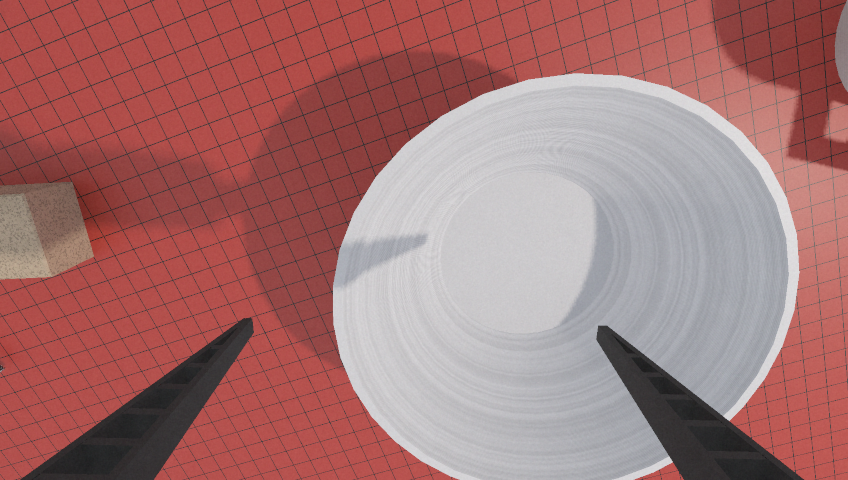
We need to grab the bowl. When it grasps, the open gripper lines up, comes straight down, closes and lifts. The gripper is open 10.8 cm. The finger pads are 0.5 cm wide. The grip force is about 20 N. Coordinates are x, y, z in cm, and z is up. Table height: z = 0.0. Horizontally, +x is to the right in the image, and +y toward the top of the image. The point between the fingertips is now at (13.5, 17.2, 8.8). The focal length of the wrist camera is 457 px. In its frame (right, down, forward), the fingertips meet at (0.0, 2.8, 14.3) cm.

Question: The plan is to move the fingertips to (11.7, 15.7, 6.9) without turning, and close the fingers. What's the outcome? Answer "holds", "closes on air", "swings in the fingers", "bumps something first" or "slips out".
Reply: closes on air

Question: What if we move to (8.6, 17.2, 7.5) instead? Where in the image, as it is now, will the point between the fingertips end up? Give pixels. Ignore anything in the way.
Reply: (282, 309)

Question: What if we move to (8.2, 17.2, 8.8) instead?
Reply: (257, 328)

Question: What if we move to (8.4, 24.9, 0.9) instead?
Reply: (308, 77)

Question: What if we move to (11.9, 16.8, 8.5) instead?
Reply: (374, 335)

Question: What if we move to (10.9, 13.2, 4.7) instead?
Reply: (364, 366)

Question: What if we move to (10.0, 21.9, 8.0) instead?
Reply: (310, 174)

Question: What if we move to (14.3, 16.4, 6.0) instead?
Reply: (447, 311)

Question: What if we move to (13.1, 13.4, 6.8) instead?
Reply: (414, 391)
